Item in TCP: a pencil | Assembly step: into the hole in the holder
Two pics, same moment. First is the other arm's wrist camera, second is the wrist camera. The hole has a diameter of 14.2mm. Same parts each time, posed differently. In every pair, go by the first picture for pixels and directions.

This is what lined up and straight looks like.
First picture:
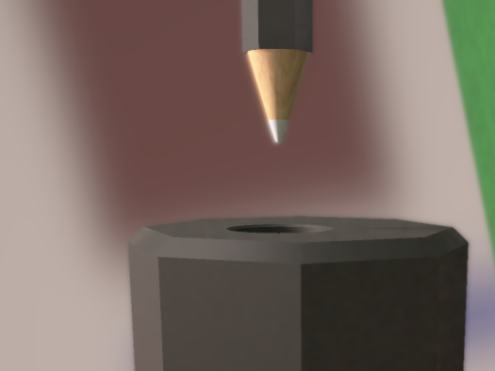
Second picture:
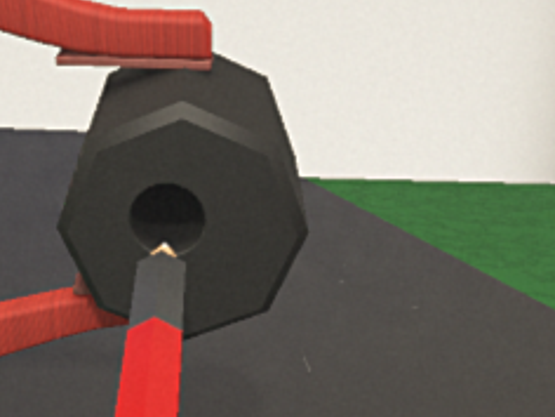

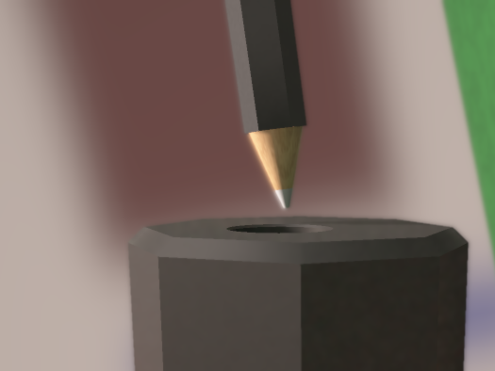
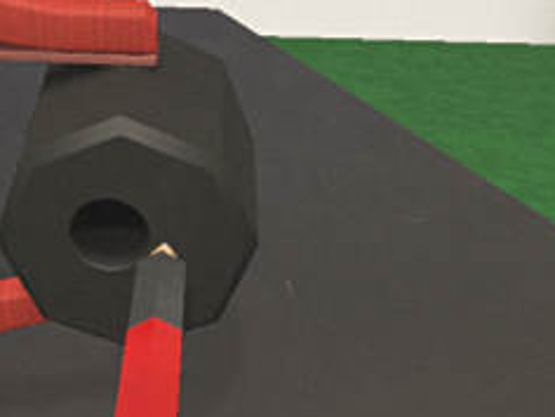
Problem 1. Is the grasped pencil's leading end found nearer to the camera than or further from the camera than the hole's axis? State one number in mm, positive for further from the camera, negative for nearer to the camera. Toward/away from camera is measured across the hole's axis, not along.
10.1
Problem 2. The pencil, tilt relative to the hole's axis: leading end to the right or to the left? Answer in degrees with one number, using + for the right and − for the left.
7
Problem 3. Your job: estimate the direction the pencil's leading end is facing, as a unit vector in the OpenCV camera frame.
[0.12, 0.97, 0.22]
